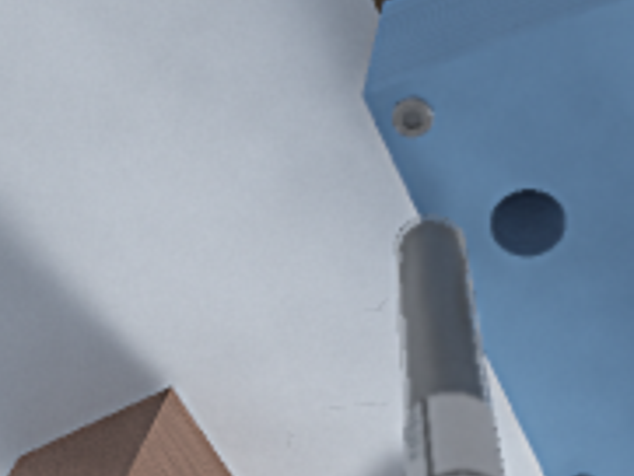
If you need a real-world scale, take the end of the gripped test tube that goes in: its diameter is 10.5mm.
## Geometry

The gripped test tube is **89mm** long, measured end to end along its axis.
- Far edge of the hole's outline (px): (528,256)
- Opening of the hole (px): (528,223)
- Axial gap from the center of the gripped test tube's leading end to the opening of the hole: 3.9 mm
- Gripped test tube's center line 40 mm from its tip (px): (447,408)
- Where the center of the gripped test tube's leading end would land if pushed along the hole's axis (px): (430,230)
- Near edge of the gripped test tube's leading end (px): (427,214)
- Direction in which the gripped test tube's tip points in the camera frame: [-0.14, -0.58, 0.80]
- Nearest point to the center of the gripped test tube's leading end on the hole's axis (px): (529,235)
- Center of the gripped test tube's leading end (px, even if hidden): (429,242)
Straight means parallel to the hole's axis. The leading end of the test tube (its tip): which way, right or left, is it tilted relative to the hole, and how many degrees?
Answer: Left, 4°
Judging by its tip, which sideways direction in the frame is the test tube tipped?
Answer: Left
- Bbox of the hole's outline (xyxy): [489, 189, 566, 256]
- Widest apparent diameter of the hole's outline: 77 px
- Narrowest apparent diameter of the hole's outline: 67 px
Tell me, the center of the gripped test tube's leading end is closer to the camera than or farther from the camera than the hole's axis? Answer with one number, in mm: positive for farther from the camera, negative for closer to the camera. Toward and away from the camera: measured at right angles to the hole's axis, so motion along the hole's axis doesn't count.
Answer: 0.3
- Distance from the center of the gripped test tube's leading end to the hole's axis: 14.7 mm
